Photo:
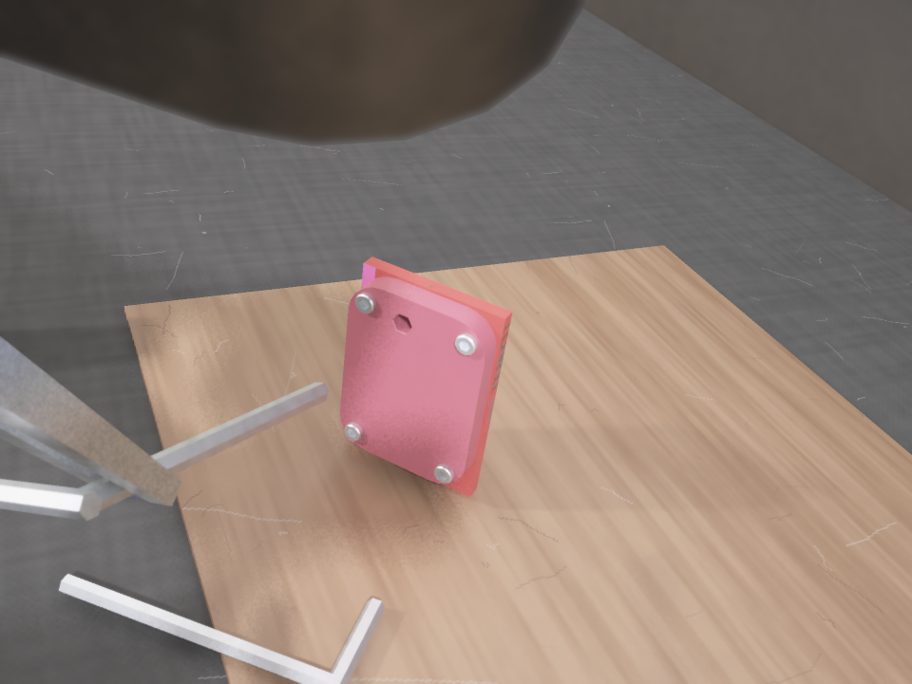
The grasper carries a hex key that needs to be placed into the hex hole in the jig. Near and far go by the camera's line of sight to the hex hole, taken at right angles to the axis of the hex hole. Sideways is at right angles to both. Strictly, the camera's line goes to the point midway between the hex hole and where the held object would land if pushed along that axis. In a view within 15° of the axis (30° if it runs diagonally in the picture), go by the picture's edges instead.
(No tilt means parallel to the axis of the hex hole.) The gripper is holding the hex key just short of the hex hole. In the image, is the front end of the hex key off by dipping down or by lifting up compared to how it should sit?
down
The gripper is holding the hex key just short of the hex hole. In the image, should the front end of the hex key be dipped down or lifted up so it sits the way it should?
up
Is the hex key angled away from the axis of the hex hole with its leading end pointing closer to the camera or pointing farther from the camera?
Farther
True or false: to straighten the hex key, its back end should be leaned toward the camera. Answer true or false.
false
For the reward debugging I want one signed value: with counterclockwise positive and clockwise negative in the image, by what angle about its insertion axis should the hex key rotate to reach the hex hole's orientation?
-21°
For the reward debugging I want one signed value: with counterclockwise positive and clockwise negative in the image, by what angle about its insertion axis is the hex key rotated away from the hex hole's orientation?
21°
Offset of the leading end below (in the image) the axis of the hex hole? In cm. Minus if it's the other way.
-0.05
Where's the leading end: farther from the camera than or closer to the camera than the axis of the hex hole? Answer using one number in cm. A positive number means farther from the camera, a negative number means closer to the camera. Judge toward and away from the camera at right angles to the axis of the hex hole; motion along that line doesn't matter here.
-0.07
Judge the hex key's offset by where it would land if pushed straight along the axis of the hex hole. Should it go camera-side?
No.
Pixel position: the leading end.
(321,391)
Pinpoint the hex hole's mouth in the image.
(402,324)
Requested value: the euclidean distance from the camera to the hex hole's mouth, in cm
23.7 cm
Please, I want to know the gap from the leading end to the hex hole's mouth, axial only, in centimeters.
3.66
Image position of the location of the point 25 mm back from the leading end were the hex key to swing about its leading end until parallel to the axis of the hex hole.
(252,450)
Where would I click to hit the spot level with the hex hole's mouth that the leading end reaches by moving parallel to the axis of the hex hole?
(402,321)
